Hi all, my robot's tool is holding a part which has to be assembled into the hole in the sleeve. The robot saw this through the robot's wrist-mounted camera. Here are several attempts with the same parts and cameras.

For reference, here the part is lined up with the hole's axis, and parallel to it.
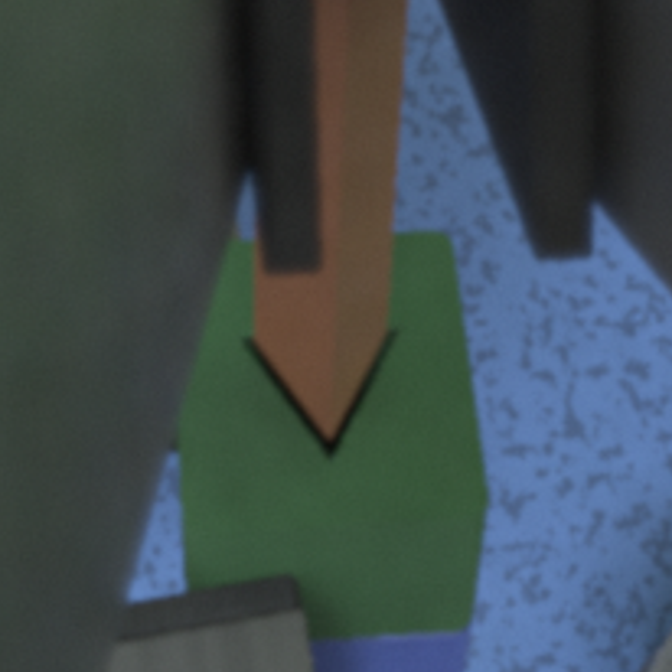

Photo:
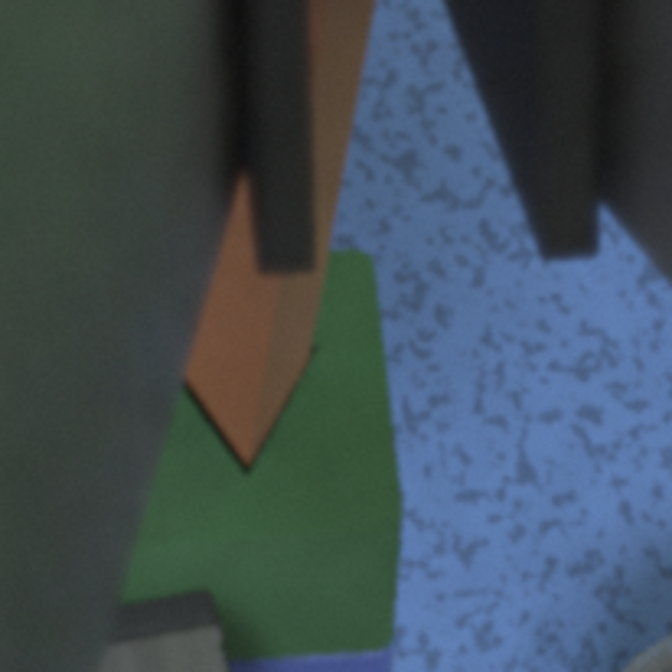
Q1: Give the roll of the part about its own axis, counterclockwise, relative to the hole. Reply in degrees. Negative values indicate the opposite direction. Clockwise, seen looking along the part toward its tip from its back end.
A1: 0
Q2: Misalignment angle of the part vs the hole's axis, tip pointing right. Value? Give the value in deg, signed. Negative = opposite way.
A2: -6
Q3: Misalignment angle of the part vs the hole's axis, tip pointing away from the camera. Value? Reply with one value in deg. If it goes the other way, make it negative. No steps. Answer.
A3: 0

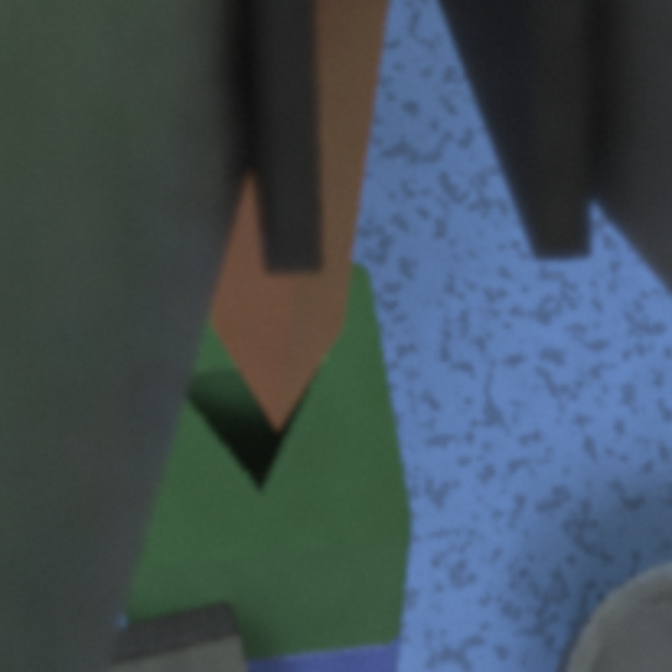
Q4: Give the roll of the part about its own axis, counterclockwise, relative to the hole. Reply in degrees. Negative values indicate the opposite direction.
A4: -7
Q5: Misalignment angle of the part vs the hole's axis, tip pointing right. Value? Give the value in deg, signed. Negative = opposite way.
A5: -3
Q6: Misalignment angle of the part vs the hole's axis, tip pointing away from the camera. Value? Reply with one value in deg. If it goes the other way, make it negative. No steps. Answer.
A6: 0

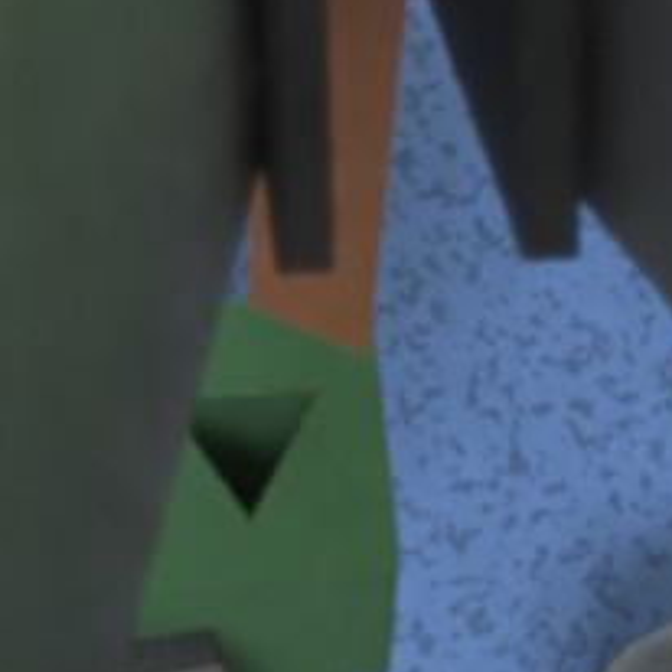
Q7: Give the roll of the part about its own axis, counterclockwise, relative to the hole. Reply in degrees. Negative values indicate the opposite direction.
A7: 31
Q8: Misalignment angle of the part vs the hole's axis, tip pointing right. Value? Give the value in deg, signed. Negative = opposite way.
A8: -1
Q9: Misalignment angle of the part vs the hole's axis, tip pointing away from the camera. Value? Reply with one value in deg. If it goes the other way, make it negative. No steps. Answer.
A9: 6

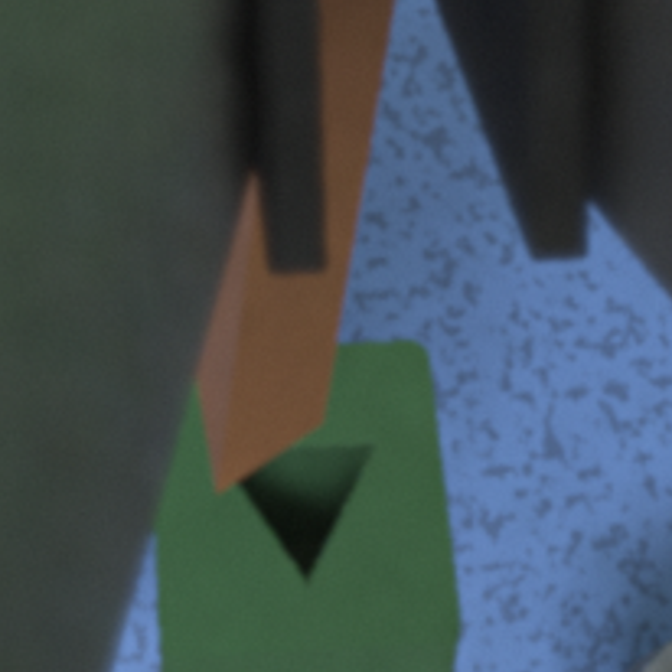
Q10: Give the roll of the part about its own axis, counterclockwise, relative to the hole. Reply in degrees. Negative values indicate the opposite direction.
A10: -24
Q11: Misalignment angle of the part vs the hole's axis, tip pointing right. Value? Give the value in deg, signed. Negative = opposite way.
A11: -5
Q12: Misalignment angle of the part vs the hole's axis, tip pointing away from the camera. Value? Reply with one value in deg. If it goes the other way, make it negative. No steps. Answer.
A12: -8

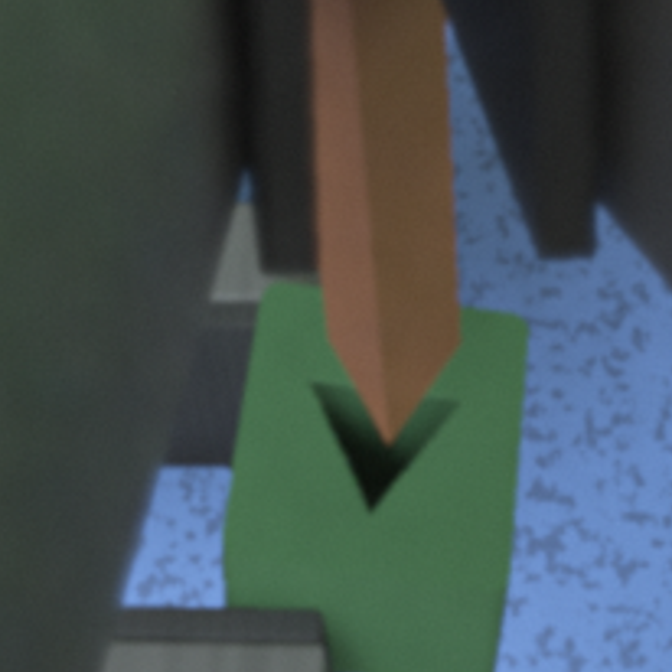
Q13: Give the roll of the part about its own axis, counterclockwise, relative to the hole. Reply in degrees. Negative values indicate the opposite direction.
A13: 3
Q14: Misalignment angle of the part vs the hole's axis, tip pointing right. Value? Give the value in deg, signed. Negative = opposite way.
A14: 5
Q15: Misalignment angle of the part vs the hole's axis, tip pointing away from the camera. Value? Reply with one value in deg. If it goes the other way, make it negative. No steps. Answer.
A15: -1
